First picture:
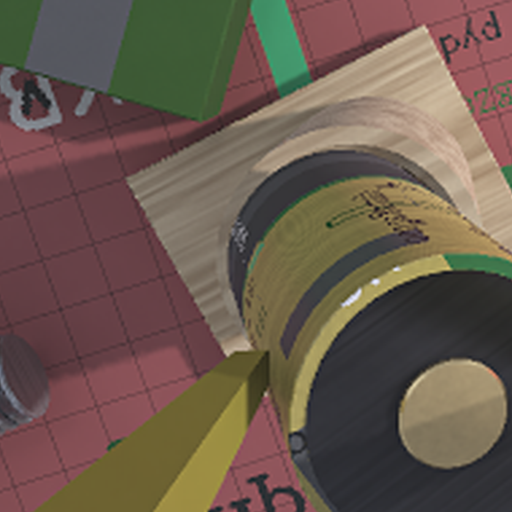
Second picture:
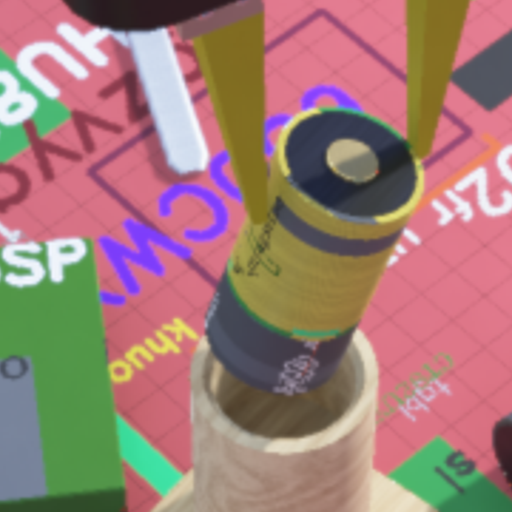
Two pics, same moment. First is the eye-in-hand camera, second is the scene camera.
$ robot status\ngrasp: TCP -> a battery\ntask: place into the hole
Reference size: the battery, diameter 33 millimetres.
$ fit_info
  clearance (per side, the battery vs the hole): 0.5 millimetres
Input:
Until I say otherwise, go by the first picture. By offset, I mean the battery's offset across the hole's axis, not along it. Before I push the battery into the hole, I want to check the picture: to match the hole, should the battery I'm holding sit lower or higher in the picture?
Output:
lower
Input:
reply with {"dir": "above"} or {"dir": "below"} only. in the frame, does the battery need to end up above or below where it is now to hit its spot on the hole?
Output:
{"dir": "below"}
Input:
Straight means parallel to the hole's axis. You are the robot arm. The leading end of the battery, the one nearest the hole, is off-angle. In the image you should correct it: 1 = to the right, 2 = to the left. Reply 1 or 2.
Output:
1
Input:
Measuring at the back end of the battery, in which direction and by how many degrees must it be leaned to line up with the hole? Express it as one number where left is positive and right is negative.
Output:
+16°
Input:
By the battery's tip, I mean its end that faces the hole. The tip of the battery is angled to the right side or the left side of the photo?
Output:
It is angled to the left side.
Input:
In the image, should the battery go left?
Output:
No
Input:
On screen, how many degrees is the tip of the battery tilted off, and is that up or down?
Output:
3°, up
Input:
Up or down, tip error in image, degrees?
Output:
Up 3°
